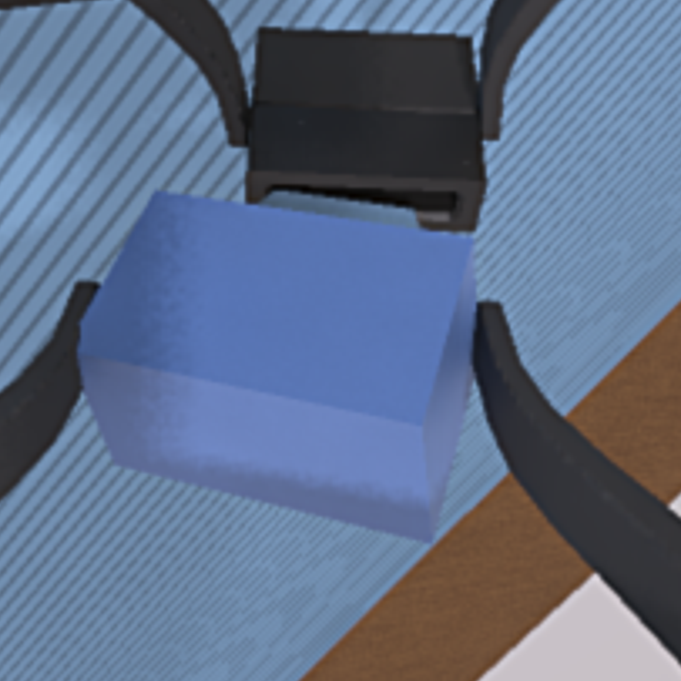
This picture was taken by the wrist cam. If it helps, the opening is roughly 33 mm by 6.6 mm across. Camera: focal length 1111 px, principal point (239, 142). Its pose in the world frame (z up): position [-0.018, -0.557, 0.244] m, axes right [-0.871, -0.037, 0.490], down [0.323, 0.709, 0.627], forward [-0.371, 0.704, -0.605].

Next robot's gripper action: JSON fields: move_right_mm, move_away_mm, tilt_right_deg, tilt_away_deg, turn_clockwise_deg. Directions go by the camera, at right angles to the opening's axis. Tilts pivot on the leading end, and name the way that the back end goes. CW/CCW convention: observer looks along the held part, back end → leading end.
{"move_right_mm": 3.2, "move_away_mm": 16.8, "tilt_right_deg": 16, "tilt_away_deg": 5, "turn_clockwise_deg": 10}
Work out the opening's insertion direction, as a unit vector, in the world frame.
[-0.54, -0.08, -0.84]
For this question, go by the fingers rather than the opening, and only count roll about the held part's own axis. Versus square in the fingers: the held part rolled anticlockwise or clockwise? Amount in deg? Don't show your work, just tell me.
Anticlockwise, 10 degrees
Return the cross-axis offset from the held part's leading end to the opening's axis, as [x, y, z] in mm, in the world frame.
[-5.0, 16.3, 1.6]
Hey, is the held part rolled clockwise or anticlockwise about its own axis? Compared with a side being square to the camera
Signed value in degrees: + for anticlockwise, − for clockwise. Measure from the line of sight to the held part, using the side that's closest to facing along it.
+20
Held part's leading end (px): (344, 208)
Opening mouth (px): (363, 202)
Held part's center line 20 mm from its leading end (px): (305, 305)
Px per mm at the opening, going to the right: 5.7
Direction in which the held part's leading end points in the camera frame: [0.34, -0.67, 0.66]
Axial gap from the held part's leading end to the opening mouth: 14.0 mm
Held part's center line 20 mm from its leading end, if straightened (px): (343, 317)
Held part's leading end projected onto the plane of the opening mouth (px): (344, 140)
